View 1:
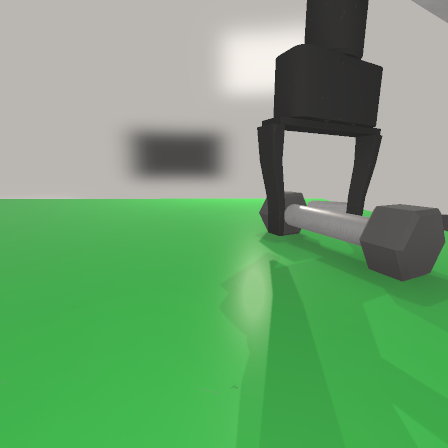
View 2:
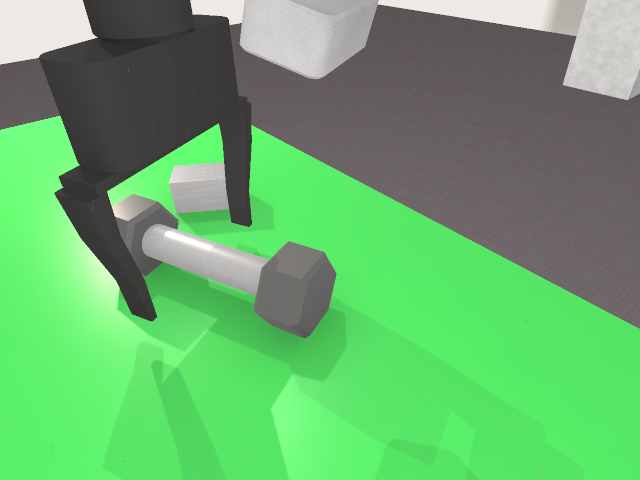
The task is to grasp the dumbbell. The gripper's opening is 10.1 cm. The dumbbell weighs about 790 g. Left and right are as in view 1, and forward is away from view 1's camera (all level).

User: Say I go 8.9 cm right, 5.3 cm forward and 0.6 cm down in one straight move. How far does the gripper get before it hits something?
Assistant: About 4.0 cm
